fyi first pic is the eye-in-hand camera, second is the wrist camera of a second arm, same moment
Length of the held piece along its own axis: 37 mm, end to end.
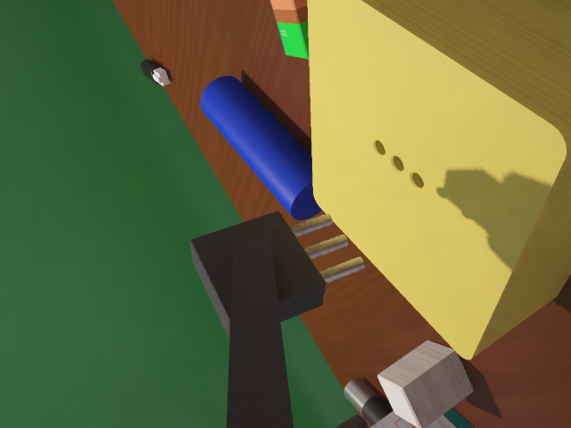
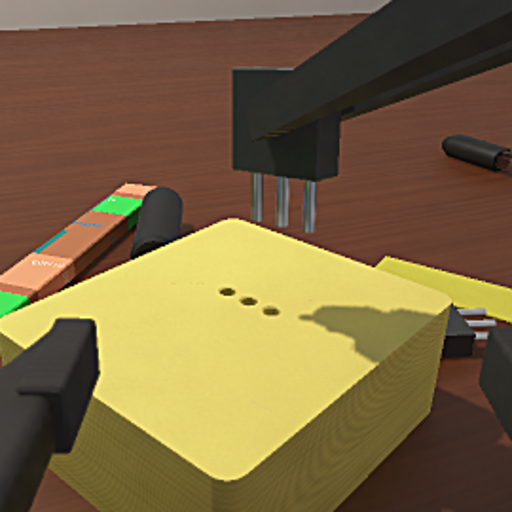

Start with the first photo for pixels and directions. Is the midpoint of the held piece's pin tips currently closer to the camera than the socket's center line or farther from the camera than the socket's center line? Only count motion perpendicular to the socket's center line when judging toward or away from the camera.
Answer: Closer
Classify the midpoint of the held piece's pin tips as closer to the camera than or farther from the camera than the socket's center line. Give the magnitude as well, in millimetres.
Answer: Closer, 4.6 mm
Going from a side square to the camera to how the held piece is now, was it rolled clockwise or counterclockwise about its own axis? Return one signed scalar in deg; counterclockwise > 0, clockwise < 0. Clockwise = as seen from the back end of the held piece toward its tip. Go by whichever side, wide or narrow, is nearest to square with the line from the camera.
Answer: +34.3
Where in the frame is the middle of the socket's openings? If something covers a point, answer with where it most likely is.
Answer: [397, 164]
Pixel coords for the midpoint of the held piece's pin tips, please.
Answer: [344, 240]
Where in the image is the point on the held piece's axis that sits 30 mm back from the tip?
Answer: [236, 279]
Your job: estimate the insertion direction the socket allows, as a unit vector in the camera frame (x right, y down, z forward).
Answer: [0.84, -0.45, 0.31]
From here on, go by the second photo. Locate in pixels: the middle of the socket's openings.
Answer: [249, 300]
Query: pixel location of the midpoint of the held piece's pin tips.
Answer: [282, 225]
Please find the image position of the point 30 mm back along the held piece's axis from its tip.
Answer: [285, 99]
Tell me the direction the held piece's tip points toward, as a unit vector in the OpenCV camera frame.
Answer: [0.00, 0.94, 0.33]
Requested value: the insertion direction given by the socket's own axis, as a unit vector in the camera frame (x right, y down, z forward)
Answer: [0.00, 0.87, 0.49]
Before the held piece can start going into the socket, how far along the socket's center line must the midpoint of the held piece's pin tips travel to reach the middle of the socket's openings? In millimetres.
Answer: 27.0 mm
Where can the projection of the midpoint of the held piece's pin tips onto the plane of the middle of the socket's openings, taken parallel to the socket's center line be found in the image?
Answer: [277, 318]
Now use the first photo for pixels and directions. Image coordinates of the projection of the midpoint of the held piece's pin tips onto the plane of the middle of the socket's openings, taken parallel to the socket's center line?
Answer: [424, 193]
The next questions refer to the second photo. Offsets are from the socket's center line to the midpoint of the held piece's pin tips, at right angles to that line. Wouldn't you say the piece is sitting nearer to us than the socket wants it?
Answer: Yes
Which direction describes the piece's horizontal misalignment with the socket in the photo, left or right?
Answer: Right
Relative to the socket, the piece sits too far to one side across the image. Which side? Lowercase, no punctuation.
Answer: right
